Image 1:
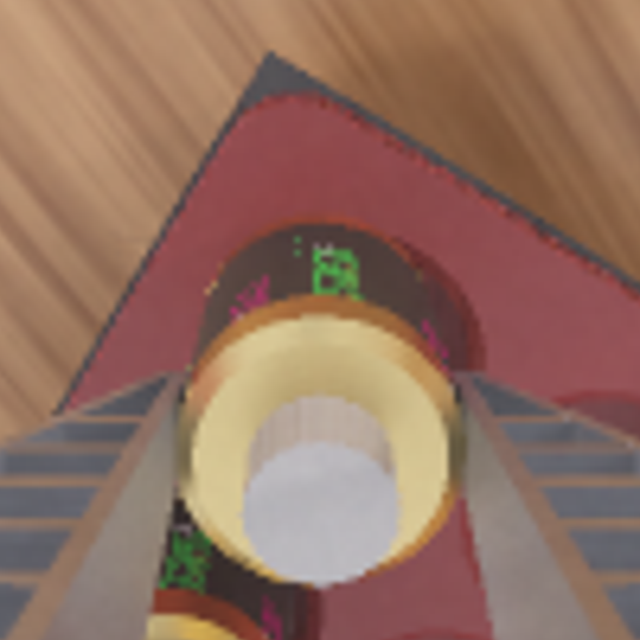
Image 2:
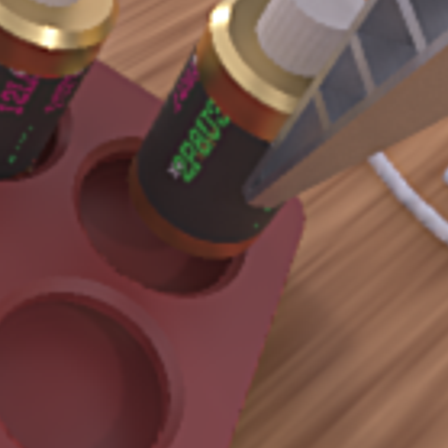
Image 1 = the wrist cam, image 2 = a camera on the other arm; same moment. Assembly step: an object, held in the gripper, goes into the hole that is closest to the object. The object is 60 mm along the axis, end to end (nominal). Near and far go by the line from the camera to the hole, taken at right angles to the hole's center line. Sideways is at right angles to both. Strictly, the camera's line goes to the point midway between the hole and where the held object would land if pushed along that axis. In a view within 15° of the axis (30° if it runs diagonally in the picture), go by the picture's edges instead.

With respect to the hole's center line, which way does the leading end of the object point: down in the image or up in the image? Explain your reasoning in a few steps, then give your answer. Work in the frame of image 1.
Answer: Leading end at (318, 319)
50 mm back along its center line: (320, 472)
If it were straight, that would be at (318, 431)
The difference has a component of 42.2 px down in the image
At about 9.55 px/mm, that's 42.2 / 9.55 = 4.4 mm
Its back end leans asin(4.4 / 50) = 5° that way, so its leading end points up in the image
=> up
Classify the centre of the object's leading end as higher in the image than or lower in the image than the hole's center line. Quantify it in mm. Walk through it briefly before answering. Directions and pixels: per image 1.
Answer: Leading end at (318, 319), hole at (343, 369)
Gap along the axis ≈ 1.3 mm
Pushed straight in, it lands at (318, 317)
Its miss has a component of 52.6 px up in the image
Scale that way ≈ 7.24 px/mm
Offset = 52.6 / 7.24 = 7.3 mm
=> higher, 7.3 mm
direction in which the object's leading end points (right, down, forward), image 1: [0.00, -0.35, 0.94]
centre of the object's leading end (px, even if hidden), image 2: (194, 200)
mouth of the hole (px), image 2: (162, 214)
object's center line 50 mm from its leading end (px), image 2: (300, 35)
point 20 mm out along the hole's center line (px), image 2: (208, 154)
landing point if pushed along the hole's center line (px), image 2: (191, 204)
